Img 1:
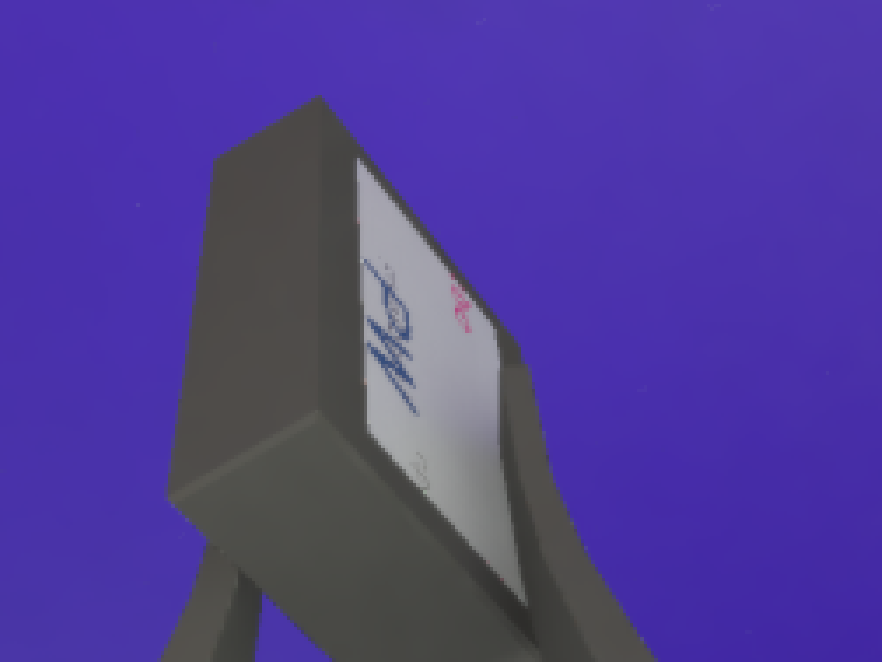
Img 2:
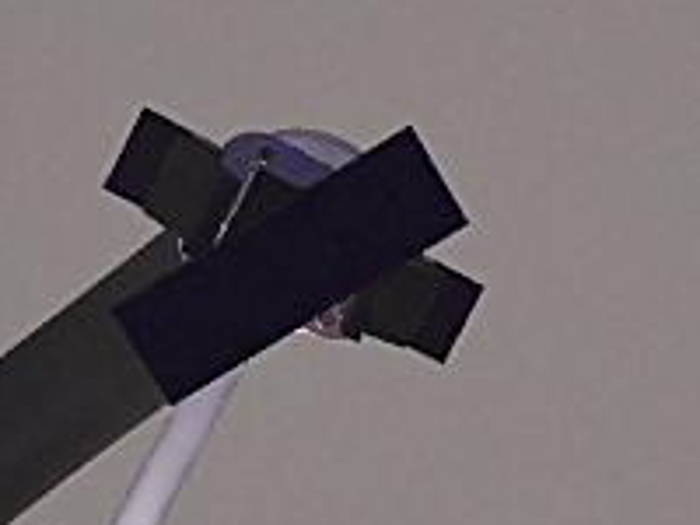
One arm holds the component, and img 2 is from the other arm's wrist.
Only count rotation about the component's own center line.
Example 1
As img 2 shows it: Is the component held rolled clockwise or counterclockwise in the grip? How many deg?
30.8° clockwise
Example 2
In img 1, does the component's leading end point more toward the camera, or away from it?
away
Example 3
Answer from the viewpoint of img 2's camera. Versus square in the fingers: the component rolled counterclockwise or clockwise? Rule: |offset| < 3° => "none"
clockwise
